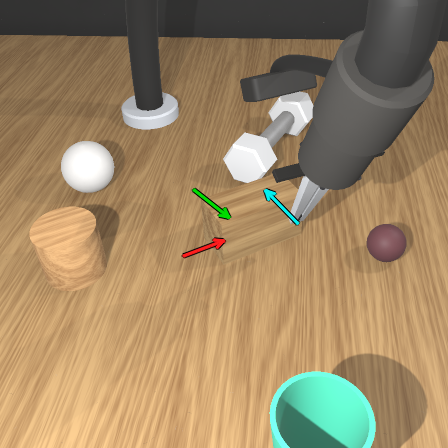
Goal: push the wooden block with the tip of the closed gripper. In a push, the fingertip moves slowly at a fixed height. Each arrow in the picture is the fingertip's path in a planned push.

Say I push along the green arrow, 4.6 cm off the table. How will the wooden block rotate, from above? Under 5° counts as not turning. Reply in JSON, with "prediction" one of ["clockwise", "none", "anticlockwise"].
{"prediction": "anticlockwise"}
